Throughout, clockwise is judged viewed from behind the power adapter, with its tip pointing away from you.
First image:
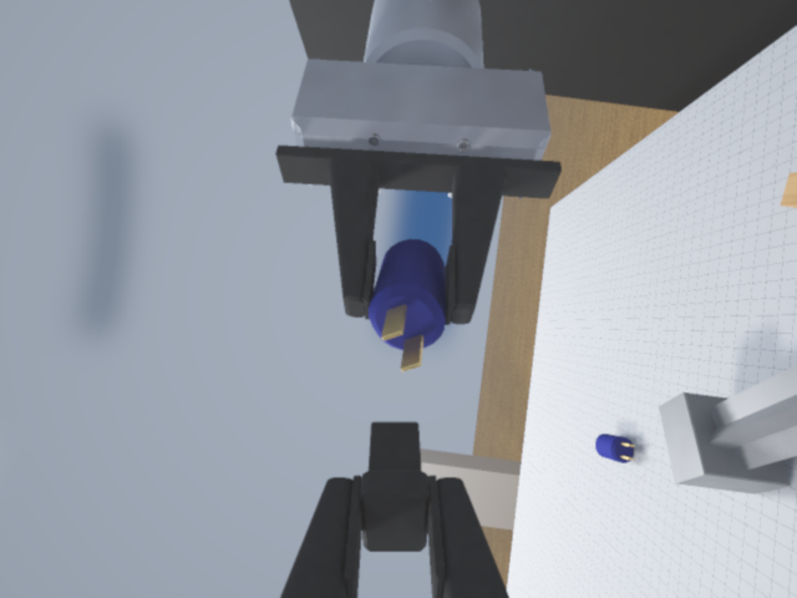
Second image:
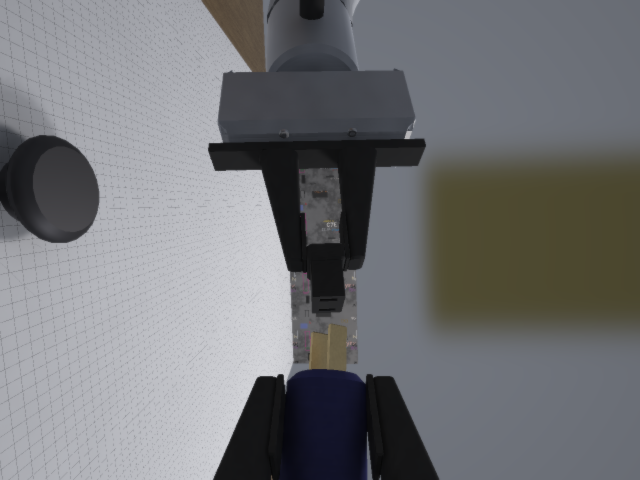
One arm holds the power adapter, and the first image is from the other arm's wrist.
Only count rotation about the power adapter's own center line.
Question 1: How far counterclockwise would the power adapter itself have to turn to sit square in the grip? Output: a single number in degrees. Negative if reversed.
28.9
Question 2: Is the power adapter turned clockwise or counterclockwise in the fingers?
Clockwise
